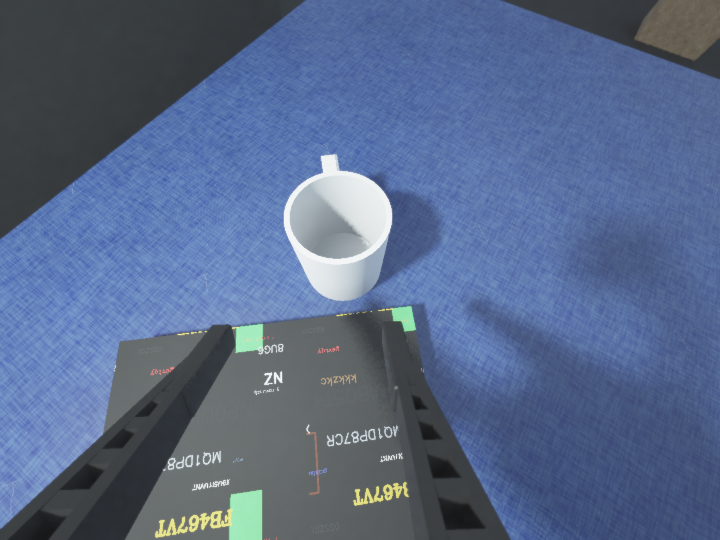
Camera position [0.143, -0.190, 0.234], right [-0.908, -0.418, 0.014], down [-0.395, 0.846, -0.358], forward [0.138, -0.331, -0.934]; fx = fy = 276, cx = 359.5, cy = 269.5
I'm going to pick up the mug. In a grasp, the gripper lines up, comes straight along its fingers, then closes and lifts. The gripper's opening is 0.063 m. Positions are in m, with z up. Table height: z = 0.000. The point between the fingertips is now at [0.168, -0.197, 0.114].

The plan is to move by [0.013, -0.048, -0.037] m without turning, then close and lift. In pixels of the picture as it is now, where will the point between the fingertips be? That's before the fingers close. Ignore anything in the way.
[336, 260]

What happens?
It slips out as the fingers close.

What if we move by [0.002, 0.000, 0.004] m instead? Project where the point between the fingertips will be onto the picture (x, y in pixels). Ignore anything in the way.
[302, 330]

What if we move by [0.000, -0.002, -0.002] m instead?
[311, 328]

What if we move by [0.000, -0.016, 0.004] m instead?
[325, 297]

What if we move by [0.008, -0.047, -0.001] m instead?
[340, 239]
